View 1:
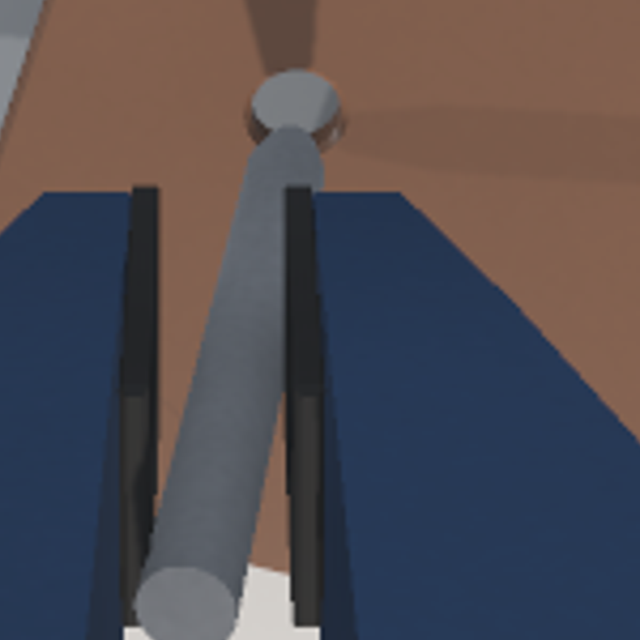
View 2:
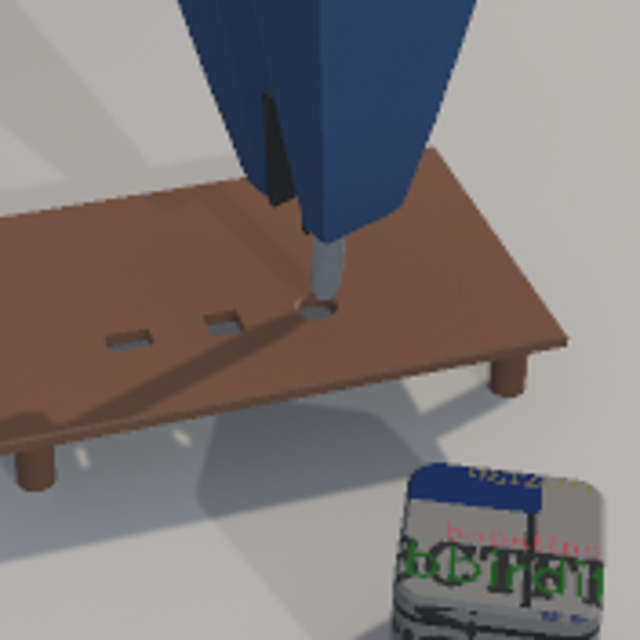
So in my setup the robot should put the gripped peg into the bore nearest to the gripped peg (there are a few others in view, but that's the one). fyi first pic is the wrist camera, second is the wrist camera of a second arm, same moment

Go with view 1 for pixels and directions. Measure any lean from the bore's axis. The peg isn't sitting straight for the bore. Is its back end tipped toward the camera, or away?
Toward

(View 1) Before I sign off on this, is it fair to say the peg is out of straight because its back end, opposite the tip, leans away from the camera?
No

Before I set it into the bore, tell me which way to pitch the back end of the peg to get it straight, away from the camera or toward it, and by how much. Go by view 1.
Away from the camera by 3°

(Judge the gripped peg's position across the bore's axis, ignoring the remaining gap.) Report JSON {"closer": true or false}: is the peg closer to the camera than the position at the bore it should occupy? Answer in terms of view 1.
{"closer": false}

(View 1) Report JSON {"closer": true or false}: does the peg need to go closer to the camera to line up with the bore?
{"closer": true}

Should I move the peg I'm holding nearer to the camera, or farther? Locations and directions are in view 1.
I should move it nearer.

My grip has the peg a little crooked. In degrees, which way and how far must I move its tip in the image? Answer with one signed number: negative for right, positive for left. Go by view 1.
8°
